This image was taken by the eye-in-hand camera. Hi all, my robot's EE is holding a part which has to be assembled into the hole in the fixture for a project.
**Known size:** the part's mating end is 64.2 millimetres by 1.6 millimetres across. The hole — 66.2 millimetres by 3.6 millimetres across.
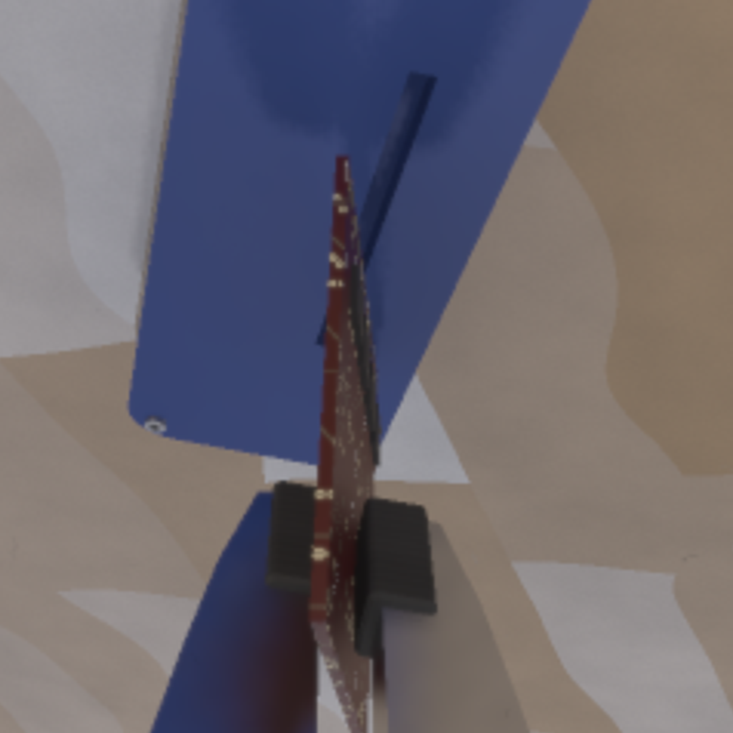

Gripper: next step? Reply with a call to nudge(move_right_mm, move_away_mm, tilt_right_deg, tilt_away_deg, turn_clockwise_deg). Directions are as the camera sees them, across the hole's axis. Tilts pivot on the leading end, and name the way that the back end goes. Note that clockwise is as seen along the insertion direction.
nudge(0.5, -4.9, -3, -6, 15)
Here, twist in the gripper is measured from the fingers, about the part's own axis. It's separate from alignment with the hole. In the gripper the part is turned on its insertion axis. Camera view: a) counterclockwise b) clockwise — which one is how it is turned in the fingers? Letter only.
a
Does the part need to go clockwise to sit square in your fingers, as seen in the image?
Yes
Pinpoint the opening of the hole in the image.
[368, 228]
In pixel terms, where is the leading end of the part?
[359, 280]
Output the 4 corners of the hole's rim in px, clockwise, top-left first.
[409, 71], [438, 77], [336, 348], [315, 344]
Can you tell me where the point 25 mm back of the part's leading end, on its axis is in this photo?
[352, 452]
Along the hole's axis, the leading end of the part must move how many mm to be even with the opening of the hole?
5.7 mm
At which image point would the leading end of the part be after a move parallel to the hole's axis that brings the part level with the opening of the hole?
[363, 248]
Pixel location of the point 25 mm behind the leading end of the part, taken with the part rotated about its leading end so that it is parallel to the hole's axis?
[343, 442]
